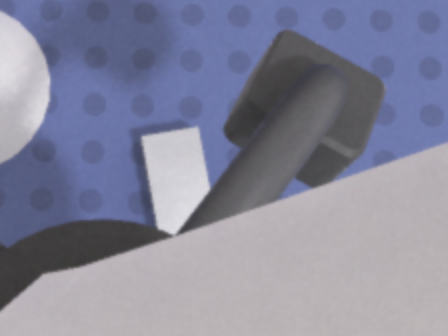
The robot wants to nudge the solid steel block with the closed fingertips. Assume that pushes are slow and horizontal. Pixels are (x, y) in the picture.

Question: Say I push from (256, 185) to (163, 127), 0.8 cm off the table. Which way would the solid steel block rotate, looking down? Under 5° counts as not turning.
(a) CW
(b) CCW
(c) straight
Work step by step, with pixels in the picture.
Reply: In the picture, it goes mostly left.
The center of mass is at (178, 187).
The push's line passes above the center of mass.
Pushing left, above the center of mass, turns it counterclockwise.
Answer: b
